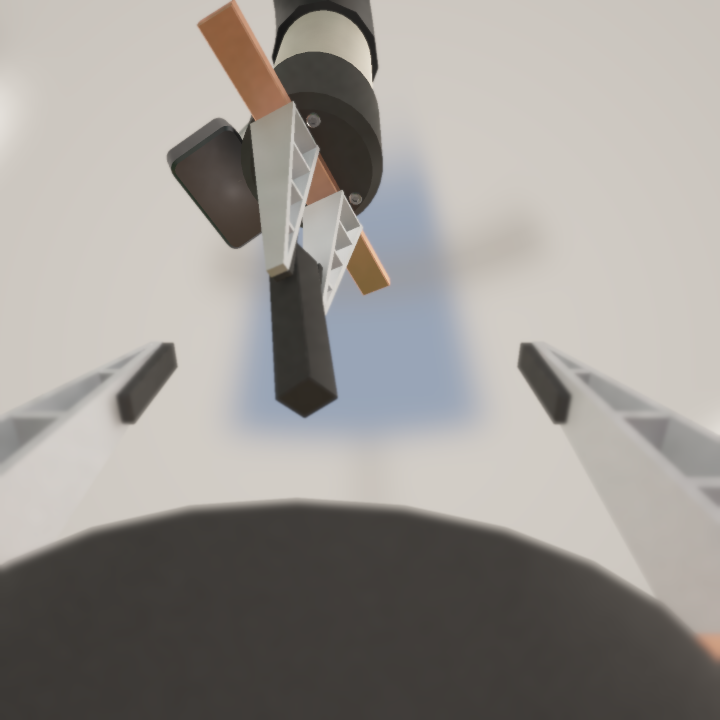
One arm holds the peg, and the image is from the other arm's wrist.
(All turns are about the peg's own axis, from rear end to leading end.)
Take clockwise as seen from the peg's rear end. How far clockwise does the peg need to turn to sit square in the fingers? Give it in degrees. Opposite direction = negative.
-11
